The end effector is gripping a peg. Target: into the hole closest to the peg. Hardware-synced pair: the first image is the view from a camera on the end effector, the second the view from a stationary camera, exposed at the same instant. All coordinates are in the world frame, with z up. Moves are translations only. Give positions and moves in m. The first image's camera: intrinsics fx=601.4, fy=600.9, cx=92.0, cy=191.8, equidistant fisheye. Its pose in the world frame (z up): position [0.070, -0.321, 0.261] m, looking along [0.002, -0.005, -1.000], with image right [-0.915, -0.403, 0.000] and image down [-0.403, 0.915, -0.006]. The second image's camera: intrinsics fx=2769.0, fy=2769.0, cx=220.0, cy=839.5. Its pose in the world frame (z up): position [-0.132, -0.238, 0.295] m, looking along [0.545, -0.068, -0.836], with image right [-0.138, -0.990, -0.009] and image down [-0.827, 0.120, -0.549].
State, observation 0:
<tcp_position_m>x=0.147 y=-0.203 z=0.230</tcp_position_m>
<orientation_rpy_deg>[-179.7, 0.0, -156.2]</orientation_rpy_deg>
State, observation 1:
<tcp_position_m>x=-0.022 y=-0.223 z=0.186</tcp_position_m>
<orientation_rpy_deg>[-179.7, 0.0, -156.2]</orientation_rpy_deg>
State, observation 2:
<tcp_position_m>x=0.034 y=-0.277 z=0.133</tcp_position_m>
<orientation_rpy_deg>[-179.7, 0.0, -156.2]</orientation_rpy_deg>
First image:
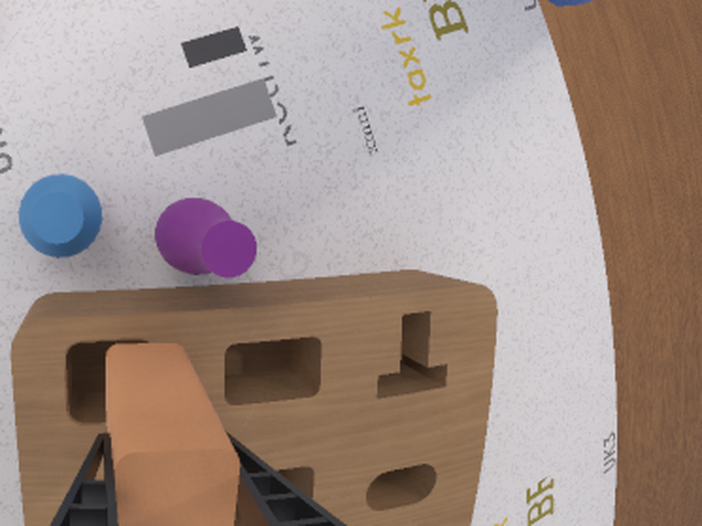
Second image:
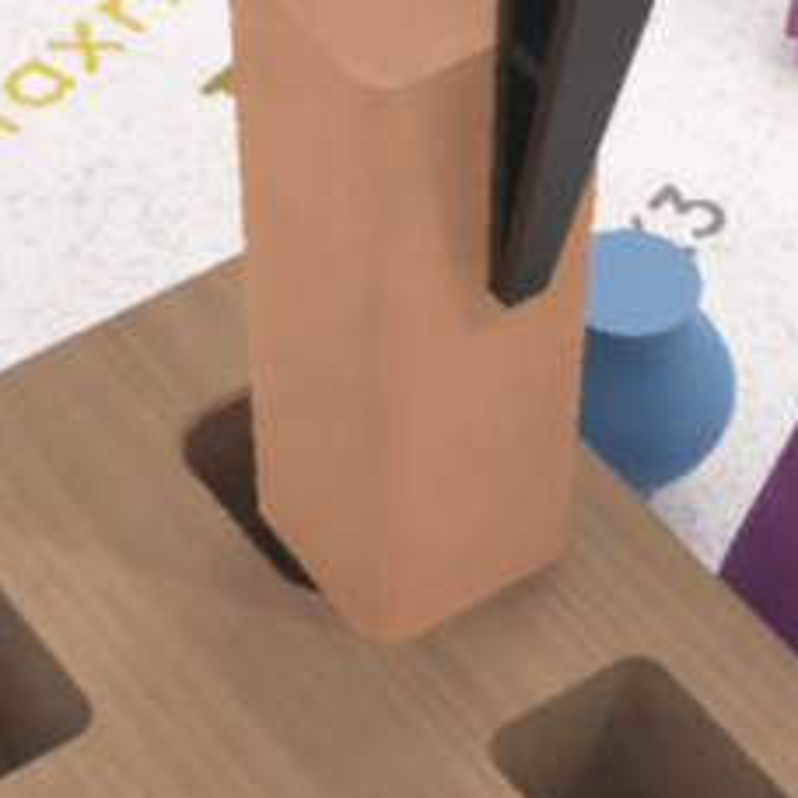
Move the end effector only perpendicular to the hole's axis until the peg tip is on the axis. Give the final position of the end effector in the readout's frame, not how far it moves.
x=0.043 y=-0.272 z=0.133
